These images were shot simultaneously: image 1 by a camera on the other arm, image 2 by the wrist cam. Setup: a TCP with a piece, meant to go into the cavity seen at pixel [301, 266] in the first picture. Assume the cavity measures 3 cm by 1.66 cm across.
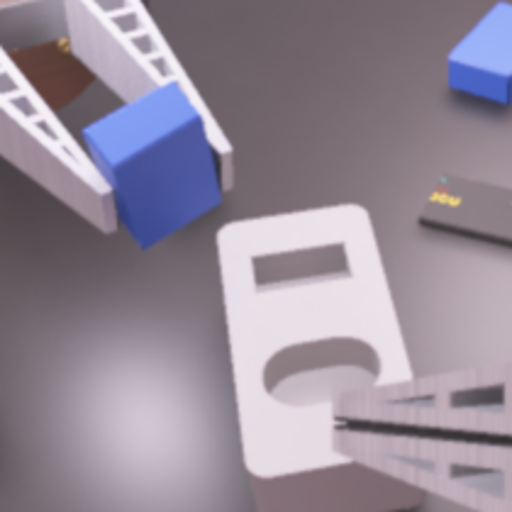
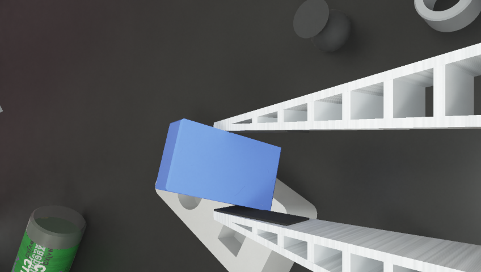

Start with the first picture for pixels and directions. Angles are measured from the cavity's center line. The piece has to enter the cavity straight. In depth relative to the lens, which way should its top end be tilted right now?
Away from the lens
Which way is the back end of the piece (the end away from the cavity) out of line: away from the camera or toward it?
Toward it
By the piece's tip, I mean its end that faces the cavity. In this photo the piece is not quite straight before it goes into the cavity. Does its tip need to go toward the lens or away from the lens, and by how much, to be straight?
Toward the lens, 21°
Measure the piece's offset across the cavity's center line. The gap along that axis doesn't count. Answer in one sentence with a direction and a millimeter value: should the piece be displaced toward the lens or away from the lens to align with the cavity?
It should be displaced 18 mm toward the lens.
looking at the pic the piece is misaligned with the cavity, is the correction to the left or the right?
to the right
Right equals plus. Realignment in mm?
36 mm
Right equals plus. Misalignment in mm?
-36 mm
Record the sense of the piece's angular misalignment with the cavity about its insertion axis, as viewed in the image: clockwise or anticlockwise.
anticlockwise
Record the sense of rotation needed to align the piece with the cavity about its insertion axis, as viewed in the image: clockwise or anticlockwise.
clockwise
